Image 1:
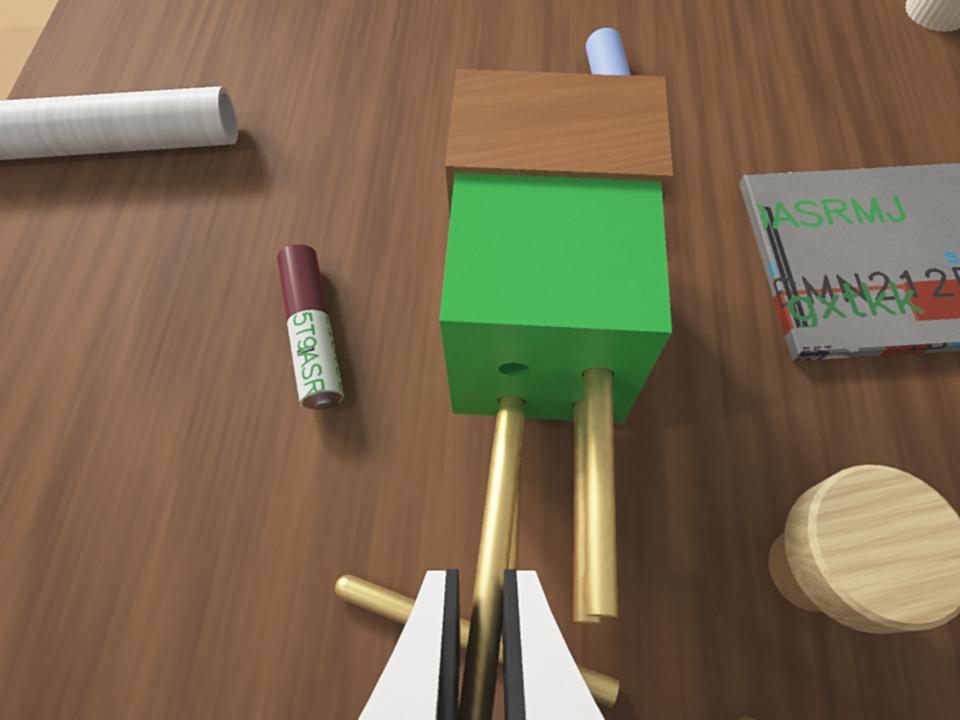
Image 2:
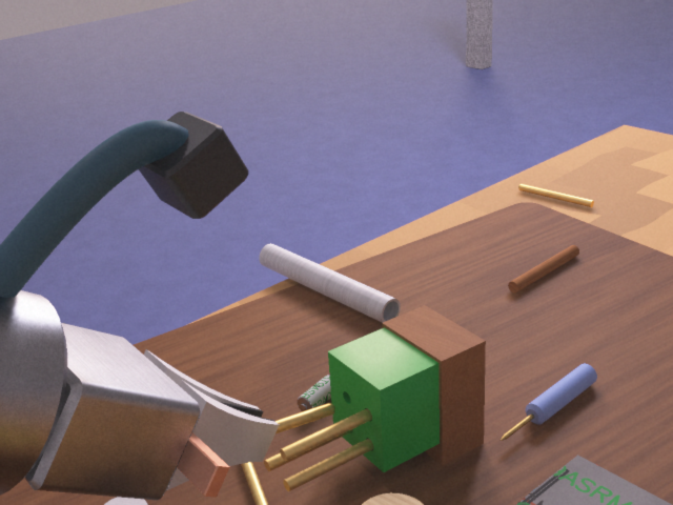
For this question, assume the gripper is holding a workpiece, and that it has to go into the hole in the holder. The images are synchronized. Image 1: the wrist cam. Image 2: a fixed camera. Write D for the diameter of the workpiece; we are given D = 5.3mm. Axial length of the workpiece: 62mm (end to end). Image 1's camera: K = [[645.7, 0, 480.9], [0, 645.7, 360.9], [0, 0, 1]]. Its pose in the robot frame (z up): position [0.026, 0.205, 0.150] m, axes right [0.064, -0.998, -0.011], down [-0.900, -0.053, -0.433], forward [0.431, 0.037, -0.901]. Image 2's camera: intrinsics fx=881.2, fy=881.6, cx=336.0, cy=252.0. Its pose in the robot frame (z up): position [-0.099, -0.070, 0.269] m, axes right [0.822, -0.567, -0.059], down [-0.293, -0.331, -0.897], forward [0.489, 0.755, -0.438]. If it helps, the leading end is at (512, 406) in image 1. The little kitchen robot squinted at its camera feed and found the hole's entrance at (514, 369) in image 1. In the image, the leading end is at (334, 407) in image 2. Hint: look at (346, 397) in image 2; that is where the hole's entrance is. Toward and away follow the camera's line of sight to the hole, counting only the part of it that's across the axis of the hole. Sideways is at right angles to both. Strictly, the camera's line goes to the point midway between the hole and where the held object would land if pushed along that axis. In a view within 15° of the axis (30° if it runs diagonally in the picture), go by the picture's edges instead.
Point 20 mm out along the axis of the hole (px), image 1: (509, 470)
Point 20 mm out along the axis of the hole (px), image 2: (309, 414)
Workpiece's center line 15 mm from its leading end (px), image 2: (305, 417)
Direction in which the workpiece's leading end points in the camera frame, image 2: [0.86, -0.21, 0.47]
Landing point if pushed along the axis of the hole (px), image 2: (347, 401)
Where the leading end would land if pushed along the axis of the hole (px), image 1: (513, 374)
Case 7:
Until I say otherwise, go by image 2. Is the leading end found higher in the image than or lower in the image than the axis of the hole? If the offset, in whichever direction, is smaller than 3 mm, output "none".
none
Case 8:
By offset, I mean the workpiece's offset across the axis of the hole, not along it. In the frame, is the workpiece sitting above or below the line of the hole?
Below
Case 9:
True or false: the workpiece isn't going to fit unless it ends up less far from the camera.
True
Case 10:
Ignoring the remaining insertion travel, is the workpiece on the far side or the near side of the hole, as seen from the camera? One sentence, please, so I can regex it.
It is on the far side.
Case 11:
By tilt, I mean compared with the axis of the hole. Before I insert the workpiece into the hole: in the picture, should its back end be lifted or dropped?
Dropped
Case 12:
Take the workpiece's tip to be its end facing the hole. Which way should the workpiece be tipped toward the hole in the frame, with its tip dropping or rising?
rising
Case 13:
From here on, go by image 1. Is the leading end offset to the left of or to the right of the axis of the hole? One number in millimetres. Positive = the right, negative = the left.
-0.1
